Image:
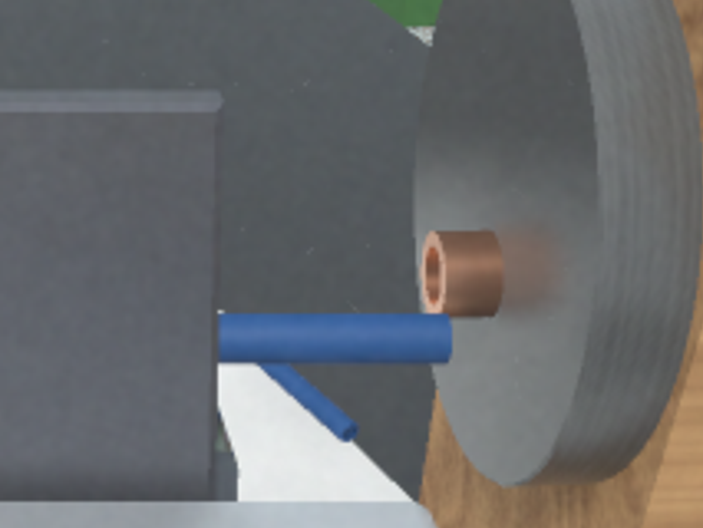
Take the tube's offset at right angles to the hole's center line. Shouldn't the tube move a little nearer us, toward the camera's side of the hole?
No
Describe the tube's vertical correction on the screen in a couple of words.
Move it up
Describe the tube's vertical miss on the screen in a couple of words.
Too far down
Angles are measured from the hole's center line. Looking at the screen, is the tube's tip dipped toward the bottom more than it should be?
Yes
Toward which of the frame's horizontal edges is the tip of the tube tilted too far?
Toward the bottom edge
